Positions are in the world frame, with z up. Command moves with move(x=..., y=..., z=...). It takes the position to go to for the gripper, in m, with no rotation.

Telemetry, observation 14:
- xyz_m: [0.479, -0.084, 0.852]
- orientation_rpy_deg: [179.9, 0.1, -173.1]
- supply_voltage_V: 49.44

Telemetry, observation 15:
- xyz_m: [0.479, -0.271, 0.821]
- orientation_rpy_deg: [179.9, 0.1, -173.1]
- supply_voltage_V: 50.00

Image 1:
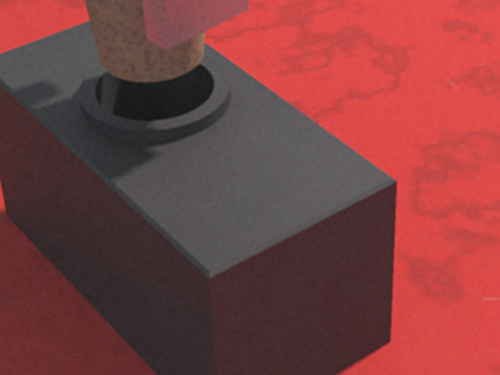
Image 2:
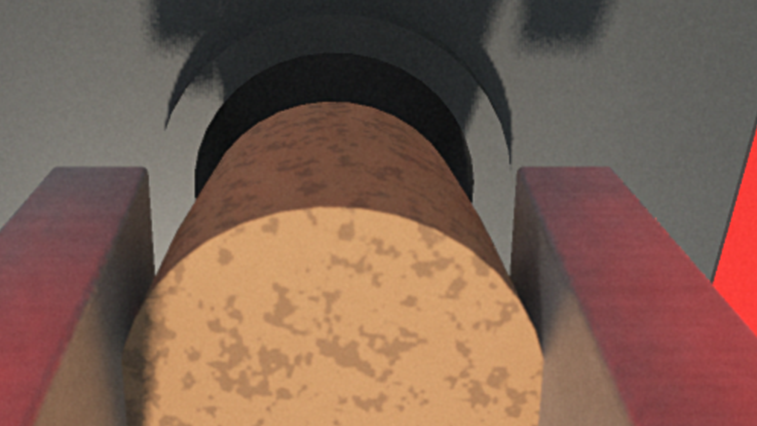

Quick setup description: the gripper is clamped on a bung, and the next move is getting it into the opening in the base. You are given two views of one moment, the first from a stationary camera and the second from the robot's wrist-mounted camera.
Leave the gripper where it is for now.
move(x=0.479, y=-0.271, z=0.821)

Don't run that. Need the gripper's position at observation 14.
[0.479, -0.084, 0.852]
